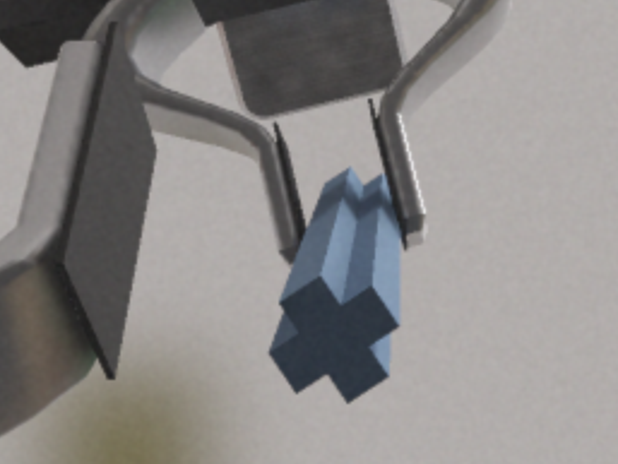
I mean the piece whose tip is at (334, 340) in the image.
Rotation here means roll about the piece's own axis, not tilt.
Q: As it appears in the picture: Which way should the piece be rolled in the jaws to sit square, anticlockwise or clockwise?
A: clockwise
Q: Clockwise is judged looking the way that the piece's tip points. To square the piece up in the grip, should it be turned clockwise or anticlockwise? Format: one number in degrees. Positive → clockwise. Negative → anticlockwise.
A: -20
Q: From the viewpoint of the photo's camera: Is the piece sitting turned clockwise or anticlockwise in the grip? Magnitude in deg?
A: anticlockwise, 20°
